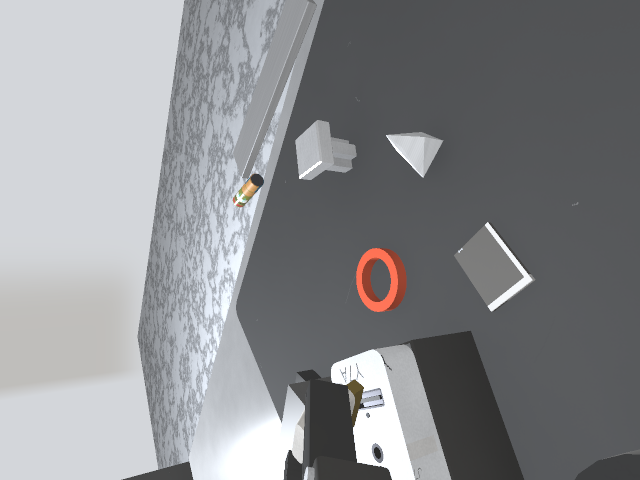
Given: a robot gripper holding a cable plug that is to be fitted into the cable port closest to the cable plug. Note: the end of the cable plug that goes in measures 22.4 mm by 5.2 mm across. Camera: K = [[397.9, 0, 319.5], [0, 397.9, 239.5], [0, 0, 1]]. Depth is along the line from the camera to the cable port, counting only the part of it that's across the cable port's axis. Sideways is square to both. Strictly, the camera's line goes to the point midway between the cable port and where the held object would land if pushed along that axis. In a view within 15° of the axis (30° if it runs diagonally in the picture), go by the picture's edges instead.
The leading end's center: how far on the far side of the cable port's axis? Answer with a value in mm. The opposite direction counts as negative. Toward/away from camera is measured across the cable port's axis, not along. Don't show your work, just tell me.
0.0
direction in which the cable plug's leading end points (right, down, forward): [0.72, -0.22, 0.66]
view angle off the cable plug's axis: 54°
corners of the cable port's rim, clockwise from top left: [348, 397], [379, 389], [383, 404], [351, 410]

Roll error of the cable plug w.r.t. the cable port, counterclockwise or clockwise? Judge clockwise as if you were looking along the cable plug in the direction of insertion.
counterclockwise
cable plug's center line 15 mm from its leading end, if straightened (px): [323, 411]
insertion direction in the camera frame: [0.84, 0.02, 0.54]
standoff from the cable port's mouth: 5.2 mm
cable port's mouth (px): [364, 400]
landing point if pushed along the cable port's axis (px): [364, 400]
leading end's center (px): [354, 403]
